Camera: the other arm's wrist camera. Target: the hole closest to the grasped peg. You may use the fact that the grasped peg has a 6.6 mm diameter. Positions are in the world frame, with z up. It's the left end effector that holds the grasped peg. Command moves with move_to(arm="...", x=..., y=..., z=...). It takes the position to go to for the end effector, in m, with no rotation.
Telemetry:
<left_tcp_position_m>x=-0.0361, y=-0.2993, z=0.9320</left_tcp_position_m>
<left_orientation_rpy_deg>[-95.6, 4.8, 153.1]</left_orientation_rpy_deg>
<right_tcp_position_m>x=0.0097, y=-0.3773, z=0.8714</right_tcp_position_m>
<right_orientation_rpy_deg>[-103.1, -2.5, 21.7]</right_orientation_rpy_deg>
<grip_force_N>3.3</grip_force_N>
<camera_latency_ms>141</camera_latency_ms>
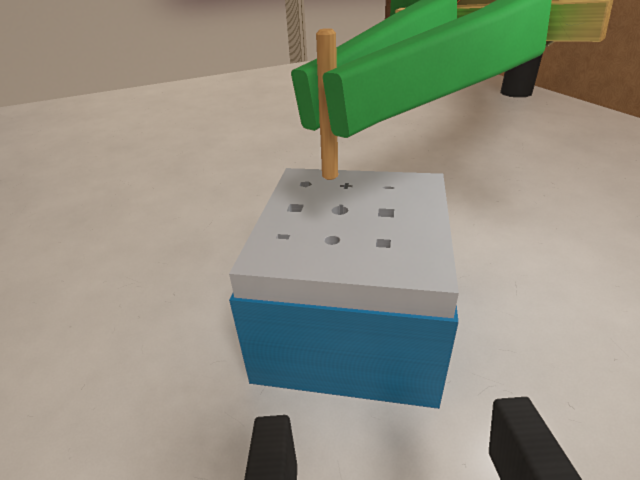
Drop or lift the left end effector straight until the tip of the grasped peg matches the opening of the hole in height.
move_to(arm="left", x=-0.0361, y=-0.2993, z=0.9010)

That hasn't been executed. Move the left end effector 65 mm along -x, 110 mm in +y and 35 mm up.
move_to(arm="left", x=-0.1011, y=-0.1893, z=0.9670)
